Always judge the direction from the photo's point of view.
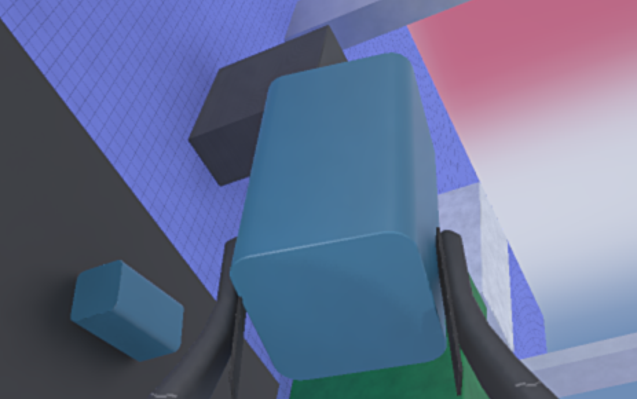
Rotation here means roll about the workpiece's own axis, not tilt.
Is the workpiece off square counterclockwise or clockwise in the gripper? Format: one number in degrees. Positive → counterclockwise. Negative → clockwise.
14

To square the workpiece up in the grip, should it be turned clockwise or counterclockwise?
Clockwise
